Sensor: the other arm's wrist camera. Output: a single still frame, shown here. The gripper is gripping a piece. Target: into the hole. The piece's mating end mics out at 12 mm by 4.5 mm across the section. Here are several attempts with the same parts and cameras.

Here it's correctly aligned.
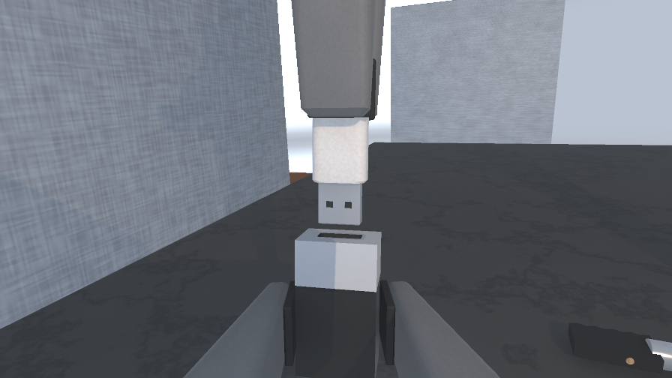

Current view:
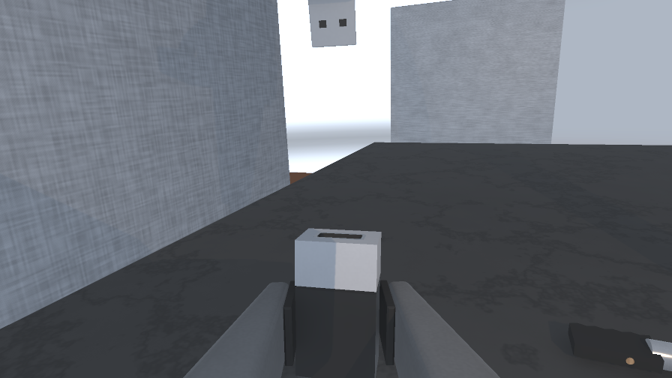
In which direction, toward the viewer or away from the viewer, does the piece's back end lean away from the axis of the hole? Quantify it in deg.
Toward, 19 deg
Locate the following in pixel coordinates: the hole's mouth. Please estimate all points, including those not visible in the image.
(340, 235)
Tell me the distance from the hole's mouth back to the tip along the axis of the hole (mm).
53.1 mm
